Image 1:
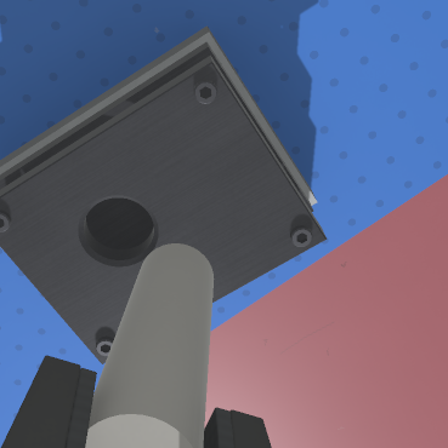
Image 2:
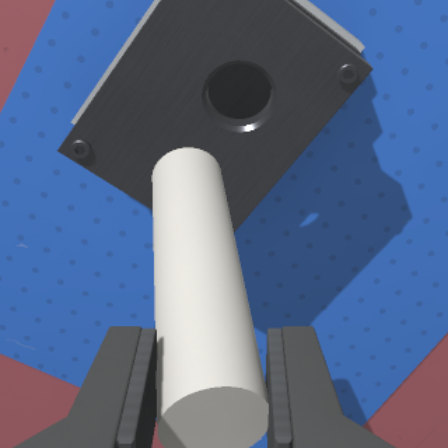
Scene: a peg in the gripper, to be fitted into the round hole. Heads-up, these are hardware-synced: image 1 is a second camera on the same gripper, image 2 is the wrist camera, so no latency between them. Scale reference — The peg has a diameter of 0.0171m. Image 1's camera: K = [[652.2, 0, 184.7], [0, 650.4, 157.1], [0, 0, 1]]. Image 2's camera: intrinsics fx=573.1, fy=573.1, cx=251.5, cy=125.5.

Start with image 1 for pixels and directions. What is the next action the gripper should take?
Tilt the peg's back end 6° right and 10° to the far side, pivoting on its leading end. Shift the peg 15 mm left and 6 mm to the far side. Then guide it straight in.
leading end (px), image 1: (176, 278)
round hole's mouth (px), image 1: (118, 231)
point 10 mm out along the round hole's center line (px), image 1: (115, 249)
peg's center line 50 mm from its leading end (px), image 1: (150, 401)
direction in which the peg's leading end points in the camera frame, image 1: [0.07, -0.19, 0.98]
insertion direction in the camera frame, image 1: [-0.02, -0.36, 0.93]
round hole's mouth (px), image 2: (239, 97)
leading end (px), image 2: (186, 177)
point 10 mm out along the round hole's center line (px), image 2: (239, 108)
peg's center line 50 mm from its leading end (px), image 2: (205, 336)
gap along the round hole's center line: 33 mm
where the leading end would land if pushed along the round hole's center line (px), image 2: (196, 128)
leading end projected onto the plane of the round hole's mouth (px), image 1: (175, 215)
